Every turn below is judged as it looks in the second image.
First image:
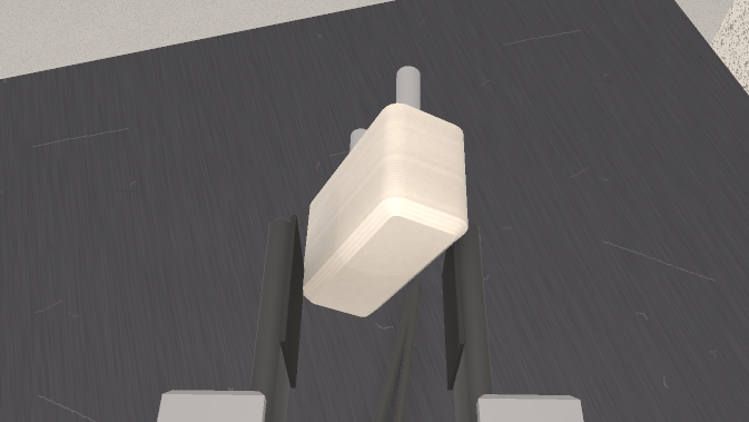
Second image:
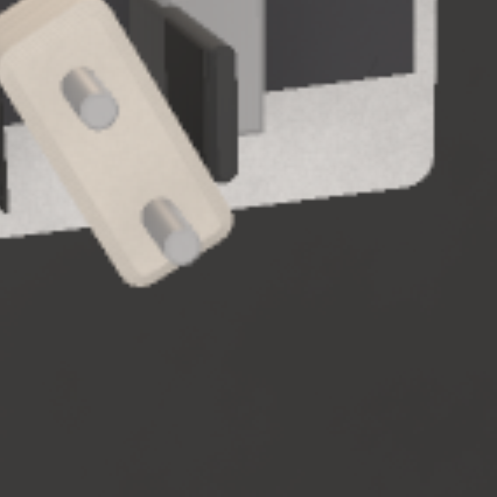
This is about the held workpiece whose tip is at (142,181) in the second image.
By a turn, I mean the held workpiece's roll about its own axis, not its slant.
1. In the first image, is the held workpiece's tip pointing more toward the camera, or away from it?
away
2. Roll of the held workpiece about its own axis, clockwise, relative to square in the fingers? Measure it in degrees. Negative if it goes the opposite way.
-28
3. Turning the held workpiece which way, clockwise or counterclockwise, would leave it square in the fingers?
clockwise
